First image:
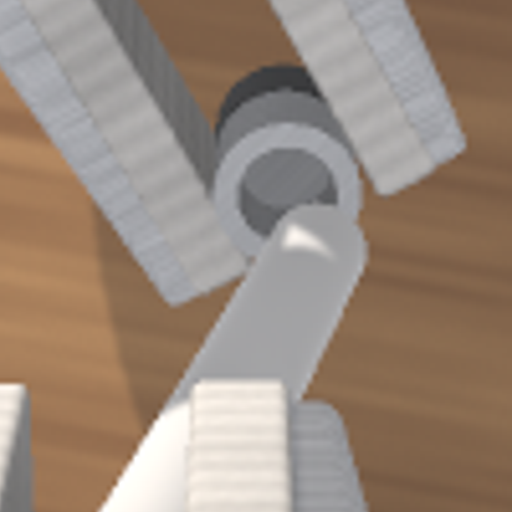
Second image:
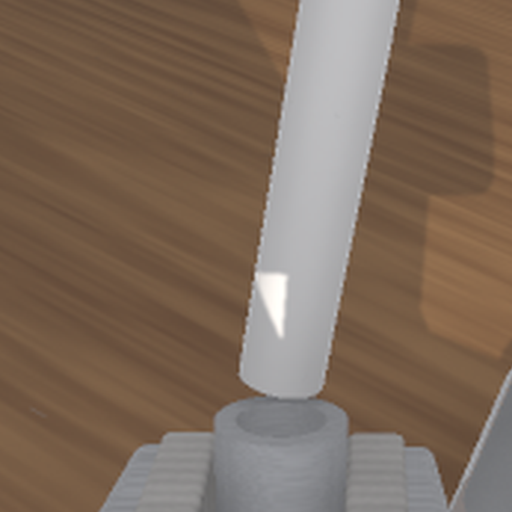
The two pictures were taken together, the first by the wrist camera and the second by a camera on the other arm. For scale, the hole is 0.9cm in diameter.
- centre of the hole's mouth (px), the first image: (287, 195)
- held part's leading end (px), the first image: (318, 249)
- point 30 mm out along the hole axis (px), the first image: (294, 304)
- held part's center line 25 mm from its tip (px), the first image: (267, 344)
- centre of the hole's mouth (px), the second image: (281, 419)
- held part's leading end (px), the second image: (281, 378)
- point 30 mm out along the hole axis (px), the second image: (280, 112)
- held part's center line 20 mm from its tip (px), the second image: (315, 191)
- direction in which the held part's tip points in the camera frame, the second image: [-0.20, 0.86, 0.48]
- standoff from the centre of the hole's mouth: 2.5 mm
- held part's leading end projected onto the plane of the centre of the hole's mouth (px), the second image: (281, 400)
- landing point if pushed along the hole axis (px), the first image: (317, 241)

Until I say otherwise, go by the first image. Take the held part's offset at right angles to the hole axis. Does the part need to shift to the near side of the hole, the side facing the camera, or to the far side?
near

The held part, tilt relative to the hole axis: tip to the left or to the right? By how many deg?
11 deg right

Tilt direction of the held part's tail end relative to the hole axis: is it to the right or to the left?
left
